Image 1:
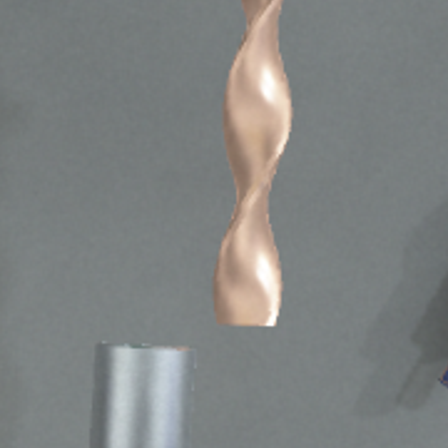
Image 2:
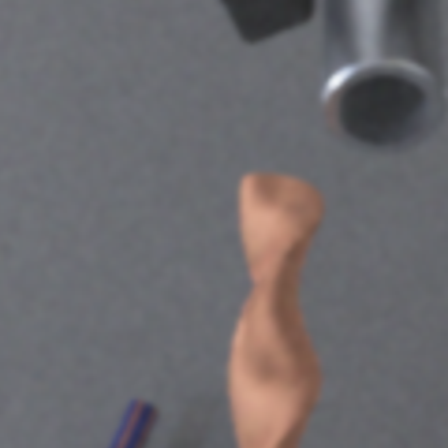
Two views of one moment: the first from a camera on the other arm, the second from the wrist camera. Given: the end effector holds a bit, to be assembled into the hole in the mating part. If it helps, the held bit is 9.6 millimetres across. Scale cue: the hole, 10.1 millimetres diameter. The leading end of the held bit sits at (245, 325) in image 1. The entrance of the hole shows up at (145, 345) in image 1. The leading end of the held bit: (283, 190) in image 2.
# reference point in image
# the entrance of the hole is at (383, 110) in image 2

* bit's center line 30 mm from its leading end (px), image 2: (275, 406)
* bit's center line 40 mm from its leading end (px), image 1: (261, 34)
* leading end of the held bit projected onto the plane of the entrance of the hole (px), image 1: (243, 350)
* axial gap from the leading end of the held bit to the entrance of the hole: 4 mm
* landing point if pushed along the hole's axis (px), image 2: (284, 167)

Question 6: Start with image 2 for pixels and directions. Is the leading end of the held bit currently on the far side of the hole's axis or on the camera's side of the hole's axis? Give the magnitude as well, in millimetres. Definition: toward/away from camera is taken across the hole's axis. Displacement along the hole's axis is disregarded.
far side, 9 mm
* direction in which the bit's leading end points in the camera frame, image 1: [-0.06, 1.00, 0.01]
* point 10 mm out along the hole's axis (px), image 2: (384, 177)
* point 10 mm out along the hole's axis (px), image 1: (149, 270)
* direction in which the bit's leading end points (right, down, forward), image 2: [0.03, -0.84, 0.54]

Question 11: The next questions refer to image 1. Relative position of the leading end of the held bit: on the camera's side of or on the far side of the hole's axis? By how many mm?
far side, 4 mm

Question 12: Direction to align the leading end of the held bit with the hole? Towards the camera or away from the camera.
towards
